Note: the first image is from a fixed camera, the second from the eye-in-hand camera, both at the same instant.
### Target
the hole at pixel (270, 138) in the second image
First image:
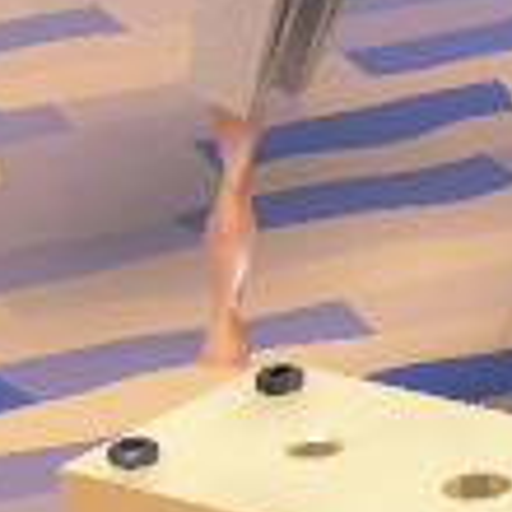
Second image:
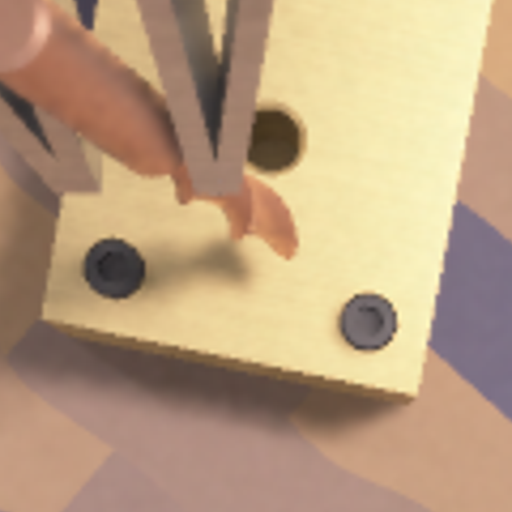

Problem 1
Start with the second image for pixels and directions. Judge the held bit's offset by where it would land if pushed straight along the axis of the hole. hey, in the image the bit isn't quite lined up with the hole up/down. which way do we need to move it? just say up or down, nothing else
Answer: up
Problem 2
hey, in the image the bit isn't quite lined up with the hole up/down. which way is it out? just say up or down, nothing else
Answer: down
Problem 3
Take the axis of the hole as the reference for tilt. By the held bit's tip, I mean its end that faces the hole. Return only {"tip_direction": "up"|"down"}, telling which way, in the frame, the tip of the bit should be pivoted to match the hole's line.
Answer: {"tip_direction": "up"}
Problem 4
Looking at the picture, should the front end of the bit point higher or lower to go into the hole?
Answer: higher
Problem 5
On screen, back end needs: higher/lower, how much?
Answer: Lower, 3°
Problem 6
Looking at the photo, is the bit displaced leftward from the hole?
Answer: No
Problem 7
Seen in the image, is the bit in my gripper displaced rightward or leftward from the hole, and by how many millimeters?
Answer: Rightward, 0.7 mm
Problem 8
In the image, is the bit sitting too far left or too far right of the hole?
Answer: Right
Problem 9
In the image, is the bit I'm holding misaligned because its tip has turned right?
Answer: Yes
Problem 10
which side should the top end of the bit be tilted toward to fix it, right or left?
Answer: right
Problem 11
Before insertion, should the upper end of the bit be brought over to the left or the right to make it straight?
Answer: right
